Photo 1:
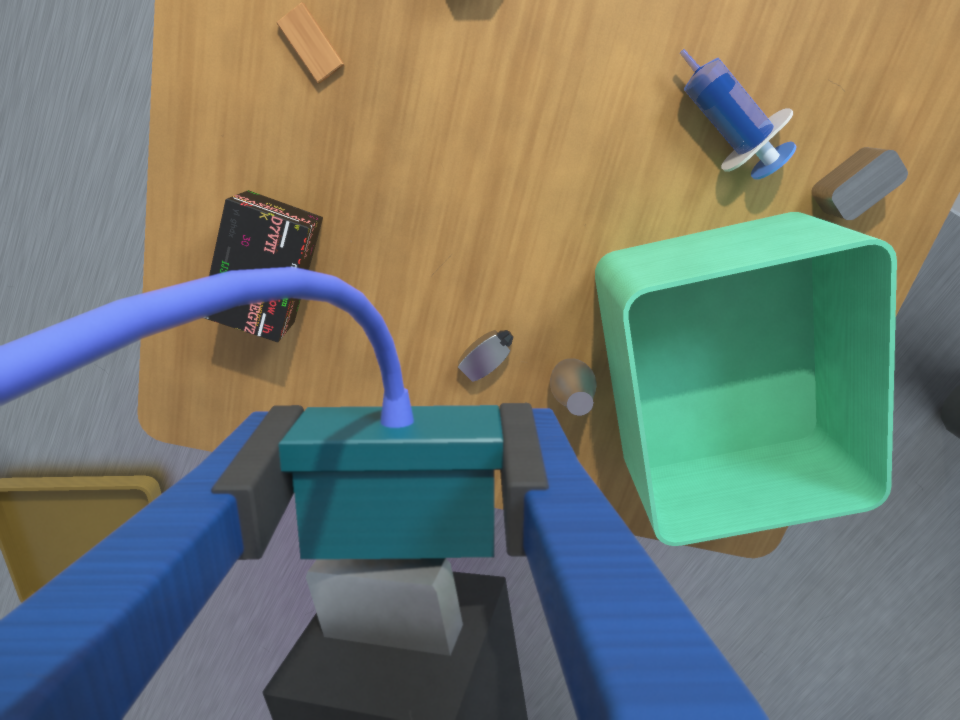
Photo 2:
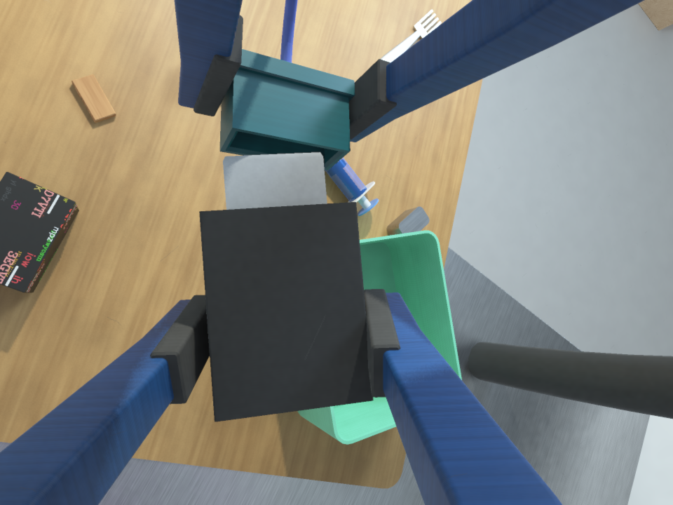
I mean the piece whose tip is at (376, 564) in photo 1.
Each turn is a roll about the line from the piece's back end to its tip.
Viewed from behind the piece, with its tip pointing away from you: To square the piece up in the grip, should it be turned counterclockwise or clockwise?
Counterclockwise

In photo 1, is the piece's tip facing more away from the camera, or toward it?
Toward

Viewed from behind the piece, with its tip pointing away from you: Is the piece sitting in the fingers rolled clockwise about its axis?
Yes

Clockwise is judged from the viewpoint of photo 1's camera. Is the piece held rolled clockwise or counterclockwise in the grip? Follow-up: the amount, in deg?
9° counterclockwise

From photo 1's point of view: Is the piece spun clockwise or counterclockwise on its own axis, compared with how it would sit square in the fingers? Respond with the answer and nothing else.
Counterclockwise
